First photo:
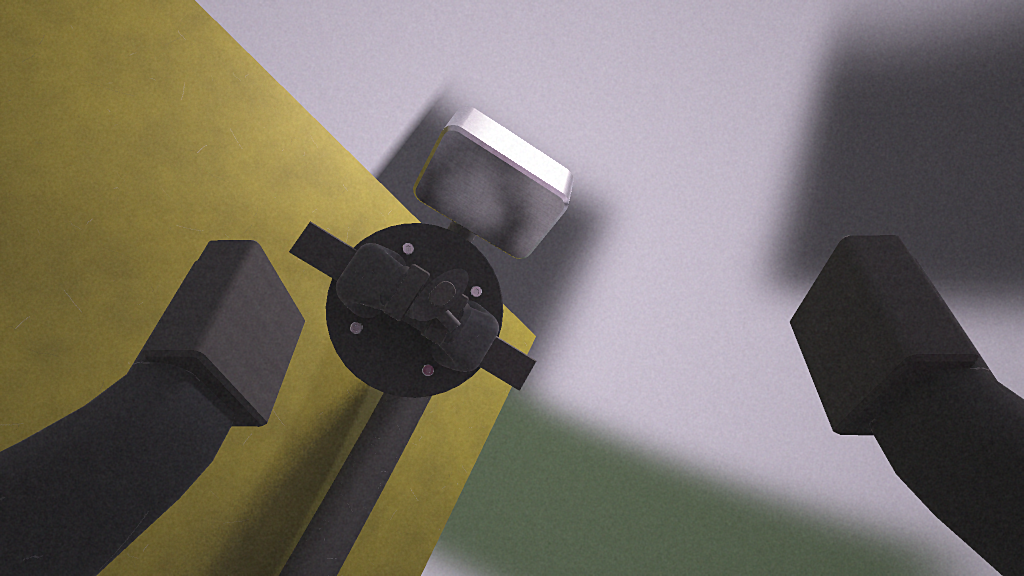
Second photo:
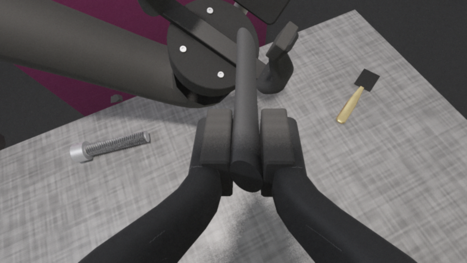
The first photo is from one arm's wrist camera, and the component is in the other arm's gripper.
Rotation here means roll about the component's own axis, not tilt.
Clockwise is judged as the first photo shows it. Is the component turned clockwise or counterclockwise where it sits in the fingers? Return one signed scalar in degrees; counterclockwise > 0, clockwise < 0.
-15.3
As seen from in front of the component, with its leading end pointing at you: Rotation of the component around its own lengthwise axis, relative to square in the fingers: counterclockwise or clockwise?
Clockwise
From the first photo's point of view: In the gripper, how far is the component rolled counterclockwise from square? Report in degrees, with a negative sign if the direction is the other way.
-15.3
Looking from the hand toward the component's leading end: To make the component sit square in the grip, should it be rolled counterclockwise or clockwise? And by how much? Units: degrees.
Clockwise, 15.3°
